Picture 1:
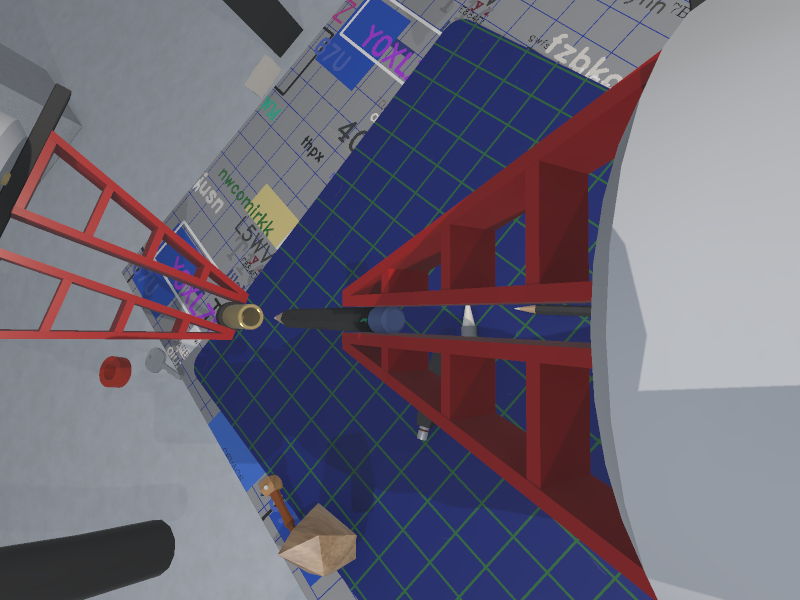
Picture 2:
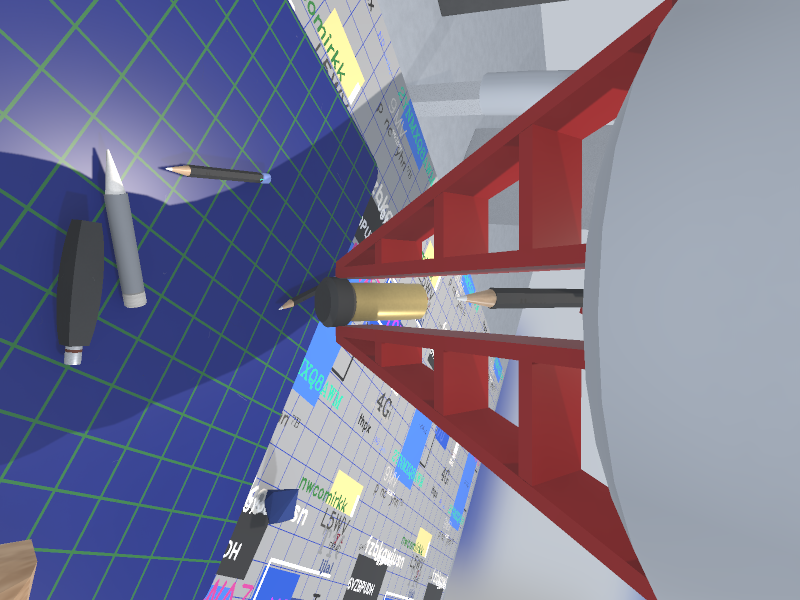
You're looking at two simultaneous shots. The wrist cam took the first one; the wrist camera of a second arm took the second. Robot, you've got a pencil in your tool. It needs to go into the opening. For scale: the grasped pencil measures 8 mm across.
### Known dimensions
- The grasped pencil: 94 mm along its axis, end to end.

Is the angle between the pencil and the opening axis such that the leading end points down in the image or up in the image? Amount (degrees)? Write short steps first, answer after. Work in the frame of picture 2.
Leading end at (456, 298)
50 mm back along its center line: (549, 298)
If it were straight, that would be at (549, 298)
The difference has a component of 0.0 px up in the image
At about 2.41 px/mm, that's 0.0 / 2.41 = 0.0 mm
Its rear end leans asin(0.0 / 50) = 0° that way
=> 0°
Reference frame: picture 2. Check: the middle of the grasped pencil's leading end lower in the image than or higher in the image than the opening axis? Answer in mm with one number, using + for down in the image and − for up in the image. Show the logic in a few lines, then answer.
Leading end at (456, 298), opening at (417, 301)
Gap along the axis ≈ 19.7 mm
Pushed straight in, it lands at (411, 298)
Its miss has a component of 3.1 px up in the image
Scale that way ≈ 2.98 px/mm
Offset = 3.1 / 2.98 = 1.0 mm
=> -1.0
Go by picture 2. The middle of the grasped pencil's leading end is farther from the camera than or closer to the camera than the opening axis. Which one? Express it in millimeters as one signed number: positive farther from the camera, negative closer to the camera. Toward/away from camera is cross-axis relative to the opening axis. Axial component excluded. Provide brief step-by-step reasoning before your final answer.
Picture 2: leading end at (456, 298), opening at (417, 301)
Picture 1: leading end at (274, 317), opening at (251, 316)
Let g be the gap along the axis, d the offset away from picture 2's camera, and s the offset downward in picture 2
s ≈ -1.1 mm
In picture 2 it looks 13.9 mm out along the axis: 0.82 g - 0.58 d = 13.9
In picture 1 it looks 9.9 mm out along the axis: 0.31 g + 0.9 d - 0.32 s = 9.9
Solving: g = 19.7 mm, d = 3.8 mm
=> 3.8
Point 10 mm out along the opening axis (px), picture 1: (258, 316)
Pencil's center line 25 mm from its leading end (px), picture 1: (297, 318)
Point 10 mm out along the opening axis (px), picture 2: (441, 301)
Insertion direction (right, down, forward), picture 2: [-0.84, 0.00, -0.55]
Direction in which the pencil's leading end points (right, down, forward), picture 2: [-0.84, 0.00, -0.55]
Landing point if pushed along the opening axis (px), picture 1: (259, 317)
